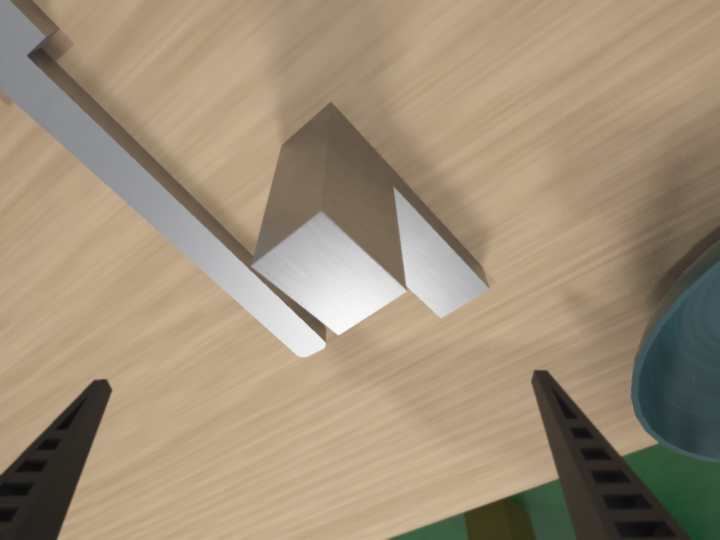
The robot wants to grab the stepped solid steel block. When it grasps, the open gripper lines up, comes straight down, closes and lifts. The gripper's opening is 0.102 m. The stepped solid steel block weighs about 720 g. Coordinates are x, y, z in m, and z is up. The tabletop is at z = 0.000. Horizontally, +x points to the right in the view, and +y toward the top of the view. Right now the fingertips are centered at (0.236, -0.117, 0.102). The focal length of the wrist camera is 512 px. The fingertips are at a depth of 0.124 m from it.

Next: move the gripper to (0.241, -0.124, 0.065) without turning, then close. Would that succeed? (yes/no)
no
